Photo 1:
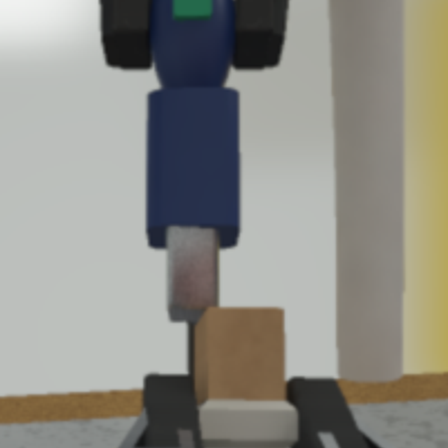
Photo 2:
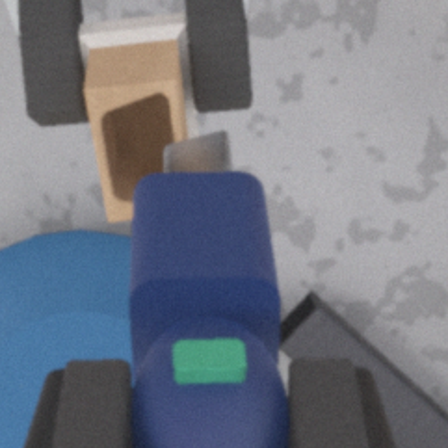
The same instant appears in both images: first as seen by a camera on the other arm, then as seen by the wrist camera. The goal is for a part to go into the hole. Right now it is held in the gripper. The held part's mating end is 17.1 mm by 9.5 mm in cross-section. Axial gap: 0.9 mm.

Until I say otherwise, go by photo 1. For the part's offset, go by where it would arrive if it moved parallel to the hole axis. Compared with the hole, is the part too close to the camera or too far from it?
Too far
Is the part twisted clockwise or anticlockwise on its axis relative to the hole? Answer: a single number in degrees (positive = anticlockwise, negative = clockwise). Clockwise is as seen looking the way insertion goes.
-6
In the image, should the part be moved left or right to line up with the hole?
Right
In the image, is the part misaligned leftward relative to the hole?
Yes
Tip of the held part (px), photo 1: [192, 315]
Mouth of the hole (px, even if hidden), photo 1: [236, 316]
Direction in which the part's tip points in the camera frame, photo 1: [-0.01, 0.99, -0.14]
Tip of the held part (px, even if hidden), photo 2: [196, 184]
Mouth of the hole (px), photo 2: [141, 155]
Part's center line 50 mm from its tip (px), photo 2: [208, 394]
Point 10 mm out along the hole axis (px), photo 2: [140, 188]
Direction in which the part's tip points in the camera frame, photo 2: [-0.04, -0.65, 0.76]
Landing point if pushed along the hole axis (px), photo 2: [196, 181]
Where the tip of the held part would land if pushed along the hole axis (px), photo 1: [192, 320]
